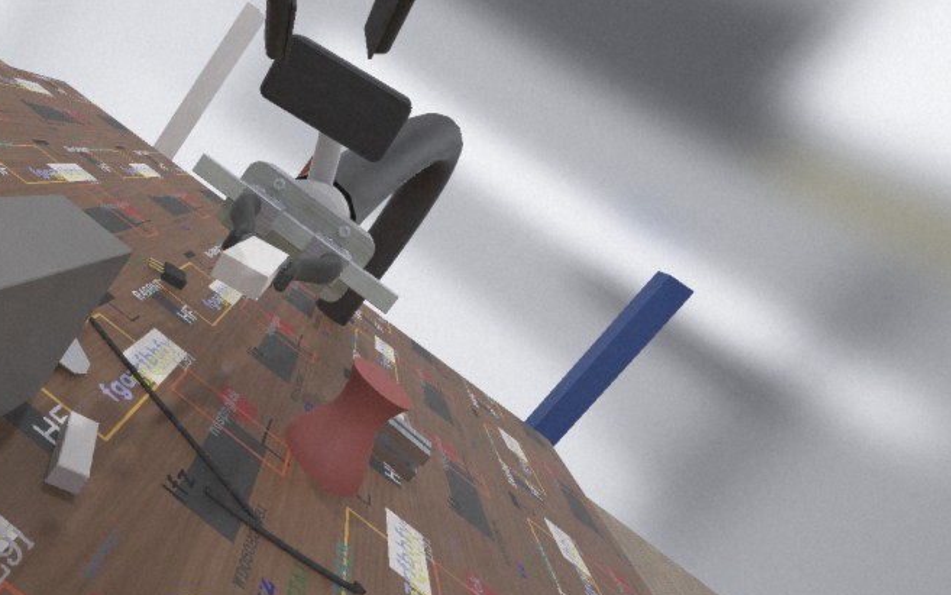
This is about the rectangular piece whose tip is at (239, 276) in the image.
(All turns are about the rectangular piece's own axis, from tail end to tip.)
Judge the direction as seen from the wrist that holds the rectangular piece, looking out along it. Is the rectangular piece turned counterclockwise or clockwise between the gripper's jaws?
Clockwise
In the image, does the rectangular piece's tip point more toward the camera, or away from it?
Toward
